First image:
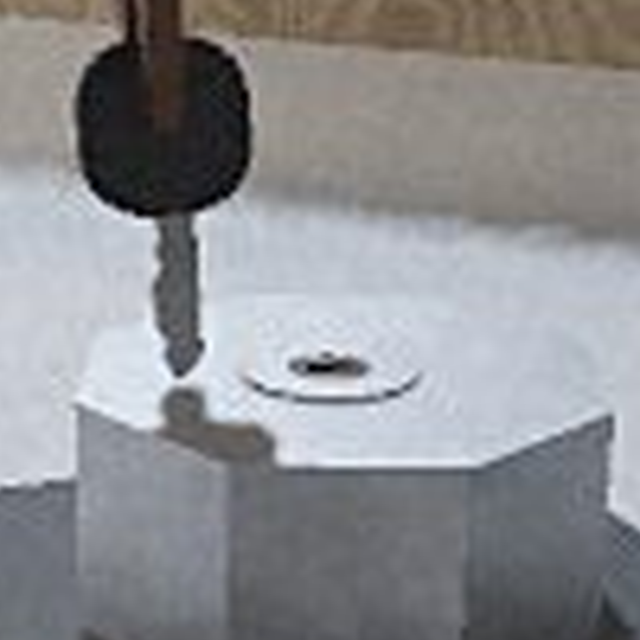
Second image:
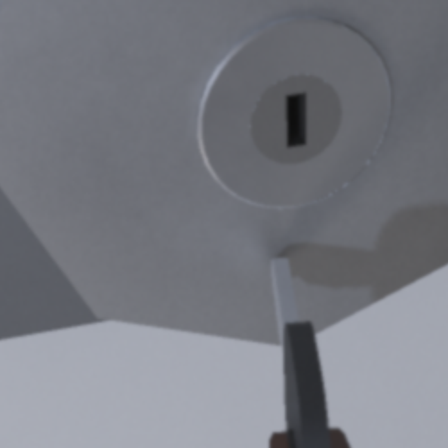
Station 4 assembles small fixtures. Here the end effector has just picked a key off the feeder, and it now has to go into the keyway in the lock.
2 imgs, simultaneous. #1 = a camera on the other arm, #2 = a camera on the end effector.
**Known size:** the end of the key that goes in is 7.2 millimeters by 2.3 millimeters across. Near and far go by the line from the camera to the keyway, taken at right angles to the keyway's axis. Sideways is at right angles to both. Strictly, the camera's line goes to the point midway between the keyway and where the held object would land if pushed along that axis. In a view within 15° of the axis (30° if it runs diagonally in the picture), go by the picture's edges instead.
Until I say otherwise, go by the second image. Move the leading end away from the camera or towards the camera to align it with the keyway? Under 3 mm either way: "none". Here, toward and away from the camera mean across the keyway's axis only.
towards
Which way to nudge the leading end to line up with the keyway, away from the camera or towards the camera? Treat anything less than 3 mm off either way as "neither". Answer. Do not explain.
towards
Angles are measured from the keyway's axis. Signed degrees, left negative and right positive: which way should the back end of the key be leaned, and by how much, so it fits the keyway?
+9°
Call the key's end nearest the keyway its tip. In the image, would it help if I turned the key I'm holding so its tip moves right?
No
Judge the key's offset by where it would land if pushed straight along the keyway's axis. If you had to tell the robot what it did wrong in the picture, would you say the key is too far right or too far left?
I'd say it's too far left.
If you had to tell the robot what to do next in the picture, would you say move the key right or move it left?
I'd say move it right.
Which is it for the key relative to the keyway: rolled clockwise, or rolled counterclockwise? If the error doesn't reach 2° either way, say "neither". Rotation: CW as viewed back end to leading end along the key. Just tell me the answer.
neither
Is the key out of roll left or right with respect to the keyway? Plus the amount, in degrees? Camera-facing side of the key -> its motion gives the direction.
0°
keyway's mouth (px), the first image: (329, 367)
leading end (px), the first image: (180, 375)
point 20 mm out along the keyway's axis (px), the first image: (332, 242)
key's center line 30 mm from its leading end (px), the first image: (167, 179)
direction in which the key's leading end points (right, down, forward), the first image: [0.06, 0.99, 0.15]
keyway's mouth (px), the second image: (296, 120)
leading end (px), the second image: (278, 266)
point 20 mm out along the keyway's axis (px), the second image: (339, 192)
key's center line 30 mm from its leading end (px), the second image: (299, 395)
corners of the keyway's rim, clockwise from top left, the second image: (285, 95), (306, 92), (306, 144), (286, 147)
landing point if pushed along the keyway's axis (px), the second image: (278, 265)
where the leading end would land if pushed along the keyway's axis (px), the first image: (180, 377)
